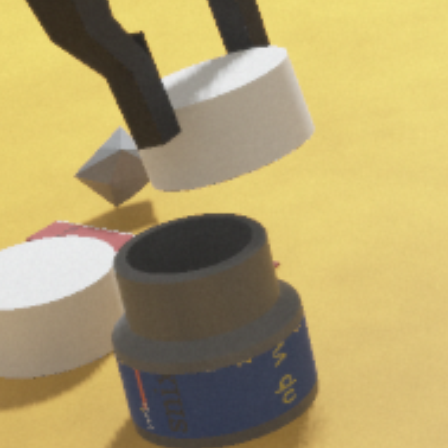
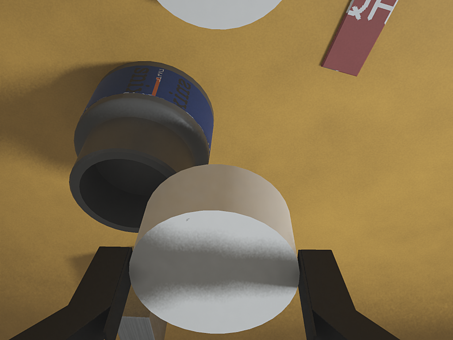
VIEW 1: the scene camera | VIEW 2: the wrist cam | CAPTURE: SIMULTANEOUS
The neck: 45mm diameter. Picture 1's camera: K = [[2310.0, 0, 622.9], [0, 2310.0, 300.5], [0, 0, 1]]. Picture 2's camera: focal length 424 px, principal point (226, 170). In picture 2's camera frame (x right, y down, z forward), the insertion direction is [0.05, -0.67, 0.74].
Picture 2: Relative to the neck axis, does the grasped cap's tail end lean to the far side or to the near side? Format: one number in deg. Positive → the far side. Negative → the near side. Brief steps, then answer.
If it were straight, the grasped cap would be seen about 50° from end-on
It's seen about 39° from end-on
Its tail end leans 50 - 39 = 11° to the near side, so its leading end points to the far side
Answer: -11
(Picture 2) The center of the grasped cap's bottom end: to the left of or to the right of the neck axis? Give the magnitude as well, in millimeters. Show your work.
Leading end at (217, 226), neck at (128, 196)
Gap along the axis ≈ 12.8 mm
Pushed straight on, it lands at (219, 199)
Its miss has a component of 89.8 px right
Scale that way ≈ 2.69 px/mm
Offset = 89.8 / 2.69 = 33.4 mm
Answer: 33.4 mm right
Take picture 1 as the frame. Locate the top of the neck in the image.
(189, 245)
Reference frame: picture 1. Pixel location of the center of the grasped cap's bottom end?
(233, 156)
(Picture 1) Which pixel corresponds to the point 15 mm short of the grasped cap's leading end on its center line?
(216, 109)
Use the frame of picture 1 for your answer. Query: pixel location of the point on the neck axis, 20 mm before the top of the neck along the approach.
(174, 182)
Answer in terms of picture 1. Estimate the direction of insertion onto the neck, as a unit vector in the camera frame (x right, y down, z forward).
[0.13, 0.89, 0.45]
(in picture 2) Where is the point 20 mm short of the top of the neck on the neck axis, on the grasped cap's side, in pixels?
(115, 238)
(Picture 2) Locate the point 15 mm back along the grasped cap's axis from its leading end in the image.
(215, 256)
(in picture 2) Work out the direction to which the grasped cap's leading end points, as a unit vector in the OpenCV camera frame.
[0.02, -0.52, 0.85]
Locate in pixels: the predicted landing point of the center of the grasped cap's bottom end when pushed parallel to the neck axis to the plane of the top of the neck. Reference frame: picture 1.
(242, 194)
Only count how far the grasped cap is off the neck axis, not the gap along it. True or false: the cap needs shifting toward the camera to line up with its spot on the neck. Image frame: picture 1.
True
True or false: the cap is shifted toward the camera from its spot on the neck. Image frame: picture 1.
False
